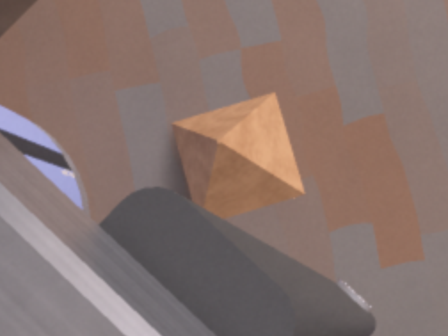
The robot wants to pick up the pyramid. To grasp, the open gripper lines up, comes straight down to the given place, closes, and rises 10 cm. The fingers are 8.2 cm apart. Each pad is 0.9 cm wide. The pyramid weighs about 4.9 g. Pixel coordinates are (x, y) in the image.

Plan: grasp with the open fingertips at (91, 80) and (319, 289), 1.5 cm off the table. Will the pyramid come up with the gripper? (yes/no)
no
